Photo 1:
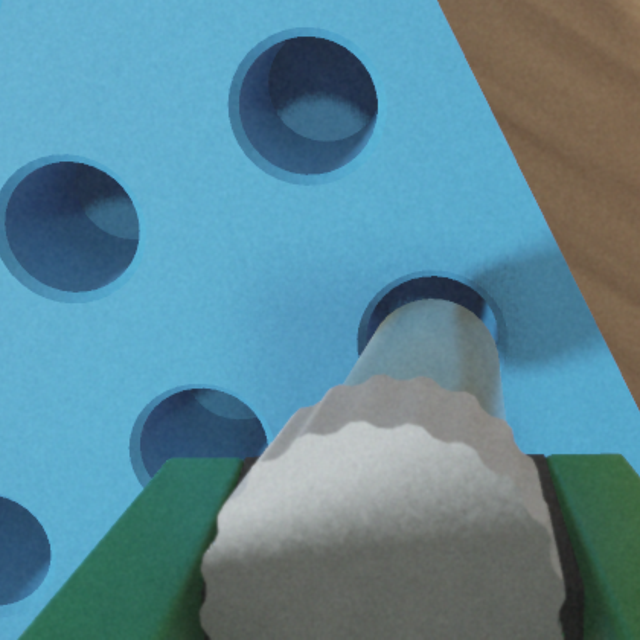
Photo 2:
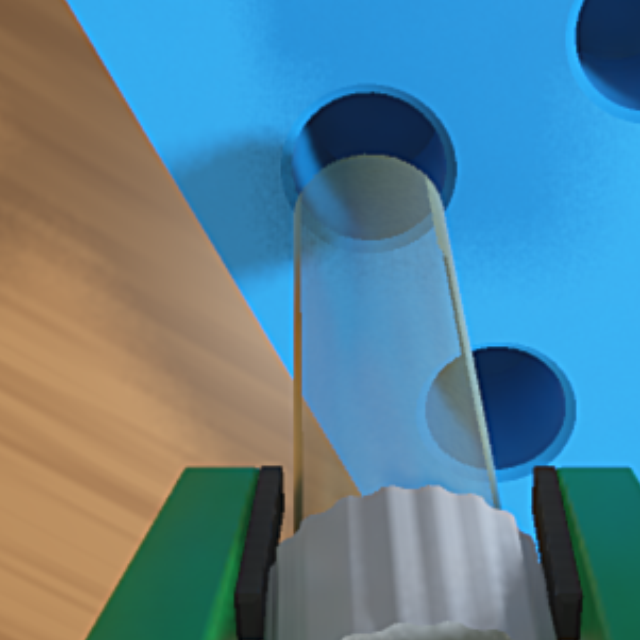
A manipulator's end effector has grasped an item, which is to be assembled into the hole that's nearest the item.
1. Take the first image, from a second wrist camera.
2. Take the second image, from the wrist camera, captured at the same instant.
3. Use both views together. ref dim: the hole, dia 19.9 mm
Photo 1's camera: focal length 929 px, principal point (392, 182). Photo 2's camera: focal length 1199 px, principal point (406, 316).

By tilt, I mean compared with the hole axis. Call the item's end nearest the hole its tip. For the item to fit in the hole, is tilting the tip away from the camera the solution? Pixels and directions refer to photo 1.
No

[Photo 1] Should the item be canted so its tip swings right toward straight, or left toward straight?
Left

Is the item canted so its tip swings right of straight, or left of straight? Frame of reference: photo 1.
Right

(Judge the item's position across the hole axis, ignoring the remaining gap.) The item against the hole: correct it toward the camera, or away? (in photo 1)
away

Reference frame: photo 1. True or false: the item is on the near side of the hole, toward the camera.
True
